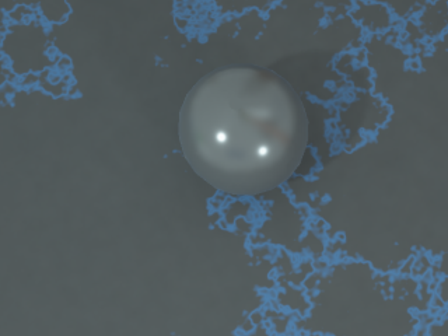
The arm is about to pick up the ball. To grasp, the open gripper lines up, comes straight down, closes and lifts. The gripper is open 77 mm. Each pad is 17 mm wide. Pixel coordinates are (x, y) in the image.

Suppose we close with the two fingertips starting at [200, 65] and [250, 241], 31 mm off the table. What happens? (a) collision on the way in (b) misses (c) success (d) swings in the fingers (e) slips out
c
